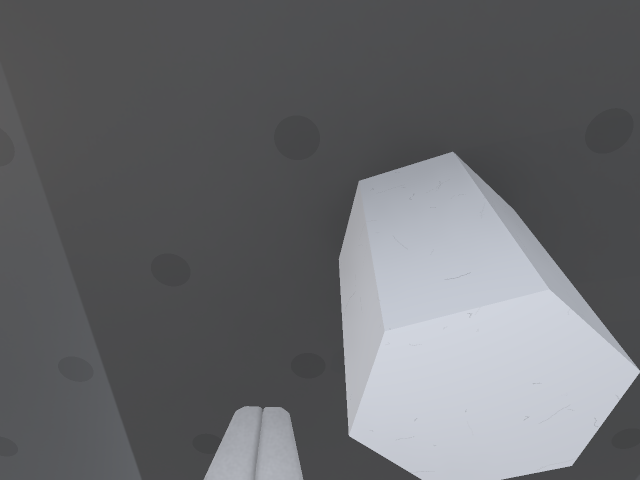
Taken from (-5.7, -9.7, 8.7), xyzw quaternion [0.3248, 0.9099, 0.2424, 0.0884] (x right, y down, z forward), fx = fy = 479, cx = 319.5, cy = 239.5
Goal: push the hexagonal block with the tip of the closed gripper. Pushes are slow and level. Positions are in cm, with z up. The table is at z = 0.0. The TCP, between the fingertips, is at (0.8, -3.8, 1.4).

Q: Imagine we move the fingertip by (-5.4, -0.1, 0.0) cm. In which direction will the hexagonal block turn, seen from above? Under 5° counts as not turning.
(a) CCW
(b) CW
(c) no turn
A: a

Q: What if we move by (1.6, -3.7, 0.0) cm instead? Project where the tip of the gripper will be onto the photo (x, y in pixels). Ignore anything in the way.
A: (81, 350)
